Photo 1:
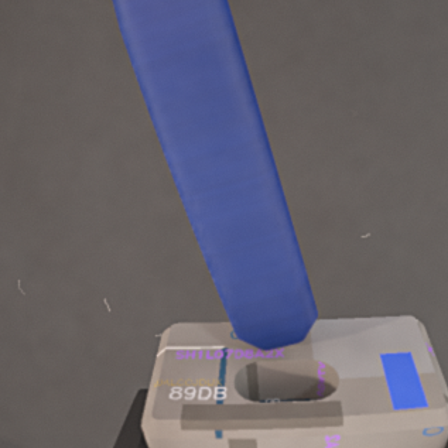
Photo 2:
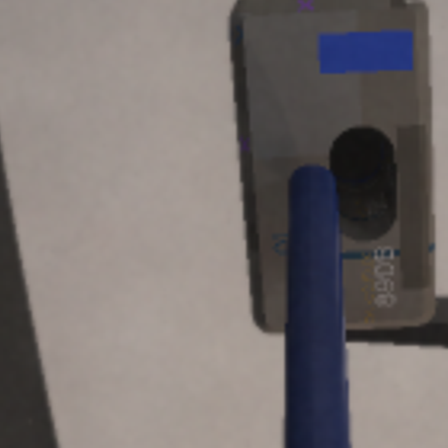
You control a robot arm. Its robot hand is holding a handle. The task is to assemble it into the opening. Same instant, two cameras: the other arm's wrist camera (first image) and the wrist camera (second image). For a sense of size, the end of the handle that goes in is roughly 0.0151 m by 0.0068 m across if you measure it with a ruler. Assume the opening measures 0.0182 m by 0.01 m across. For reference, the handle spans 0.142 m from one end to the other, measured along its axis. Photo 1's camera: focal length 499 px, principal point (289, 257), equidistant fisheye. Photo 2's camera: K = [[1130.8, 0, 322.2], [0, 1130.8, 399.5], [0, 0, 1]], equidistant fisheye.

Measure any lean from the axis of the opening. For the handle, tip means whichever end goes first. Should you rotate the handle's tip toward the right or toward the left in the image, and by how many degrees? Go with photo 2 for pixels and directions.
Toward the left, 2°

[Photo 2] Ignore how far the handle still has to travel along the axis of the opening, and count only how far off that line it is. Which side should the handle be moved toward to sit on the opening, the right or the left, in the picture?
right

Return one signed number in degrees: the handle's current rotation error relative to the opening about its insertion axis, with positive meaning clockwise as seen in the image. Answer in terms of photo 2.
-2

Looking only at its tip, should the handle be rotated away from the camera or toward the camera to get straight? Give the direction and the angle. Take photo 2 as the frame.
Away from the camera, 14°

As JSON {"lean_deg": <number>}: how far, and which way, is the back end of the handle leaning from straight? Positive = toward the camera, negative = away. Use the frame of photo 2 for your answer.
{"lean_deg": -14}

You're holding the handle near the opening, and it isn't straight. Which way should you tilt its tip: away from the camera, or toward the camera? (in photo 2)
away
